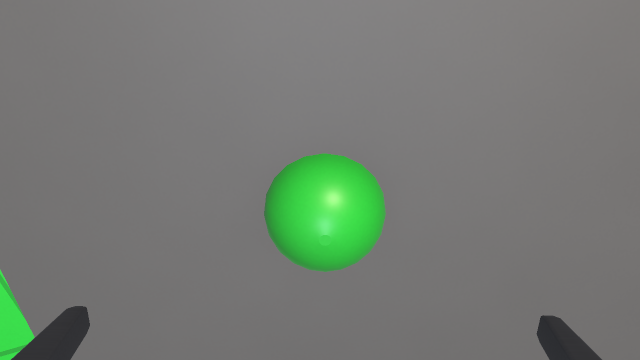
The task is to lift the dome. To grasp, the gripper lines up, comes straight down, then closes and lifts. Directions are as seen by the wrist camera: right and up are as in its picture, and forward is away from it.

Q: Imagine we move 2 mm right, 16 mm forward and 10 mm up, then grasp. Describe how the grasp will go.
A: It slips out as the fingers close.
